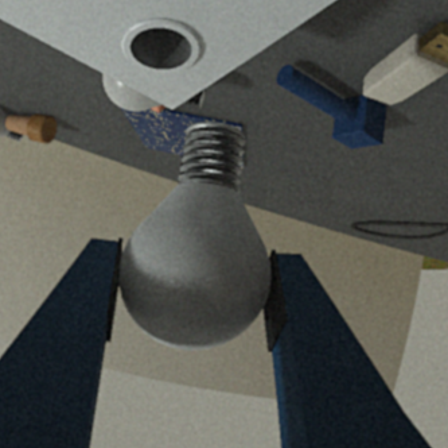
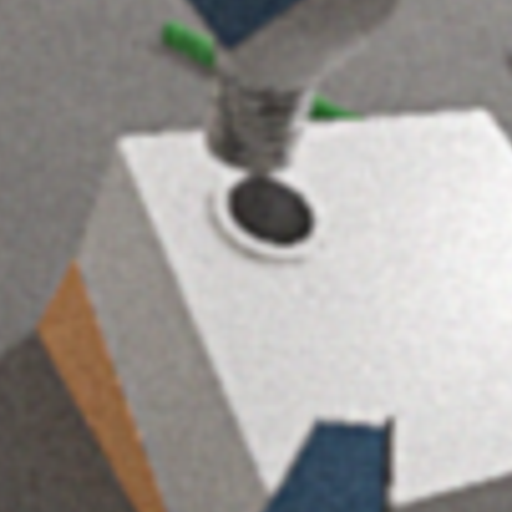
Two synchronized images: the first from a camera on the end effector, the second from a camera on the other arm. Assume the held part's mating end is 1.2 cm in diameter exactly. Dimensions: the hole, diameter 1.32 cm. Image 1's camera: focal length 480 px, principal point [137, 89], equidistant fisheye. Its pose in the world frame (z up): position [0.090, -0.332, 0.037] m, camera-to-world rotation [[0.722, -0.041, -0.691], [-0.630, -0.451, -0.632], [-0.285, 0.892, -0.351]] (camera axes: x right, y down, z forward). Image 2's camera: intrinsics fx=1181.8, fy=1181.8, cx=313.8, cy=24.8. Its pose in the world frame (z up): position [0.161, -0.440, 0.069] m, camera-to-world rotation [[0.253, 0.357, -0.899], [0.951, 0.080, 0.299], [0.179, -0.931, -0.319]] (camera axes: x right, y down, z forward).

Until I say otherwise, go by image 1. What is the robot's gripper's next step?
Swing the held part's tail end 6 degrees right and 10 degrees to the near side, pivoting on its leading end. Shift the held part 12 mm left and 4 mm to the near side. Then slide it straight in.

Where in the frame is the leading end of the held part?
[215, 133]

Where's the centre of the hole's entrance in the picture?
[160, 49]

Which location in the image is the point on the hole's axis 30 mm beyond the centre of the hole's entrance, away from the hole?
[149, 177]

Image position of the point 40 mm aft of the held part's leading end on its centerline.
[182, 344]

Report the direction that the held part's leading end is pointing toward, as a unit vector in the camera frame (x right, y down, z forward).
[0.19, -0.87, 0.45]

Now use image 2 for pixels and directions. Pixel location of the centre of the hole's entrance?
[271, 210]

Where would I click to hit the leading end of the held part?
[248, 148]

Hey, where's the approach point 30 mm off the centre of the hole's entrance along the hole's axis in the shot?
[348, 45]

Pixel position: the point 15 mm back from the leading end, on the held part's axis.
[274, 40]

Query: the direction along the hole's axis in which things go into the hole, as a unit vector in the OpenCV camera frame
[-0.33, 0.76, 0.56]

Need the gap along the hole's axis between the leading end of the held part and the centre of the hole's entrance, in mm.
18 mm

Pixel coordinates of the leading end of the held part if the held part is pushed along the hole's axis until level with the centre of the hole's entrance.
[206, 246]

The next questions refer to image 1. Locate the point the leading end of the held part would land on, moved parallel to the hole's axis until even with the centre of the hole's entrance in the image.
[215, 63]

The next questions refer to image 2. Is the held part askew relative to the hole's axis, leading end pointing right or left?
Right

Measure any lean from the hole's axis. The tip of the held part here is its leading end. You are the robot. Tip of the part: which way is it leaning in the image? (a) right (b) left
a
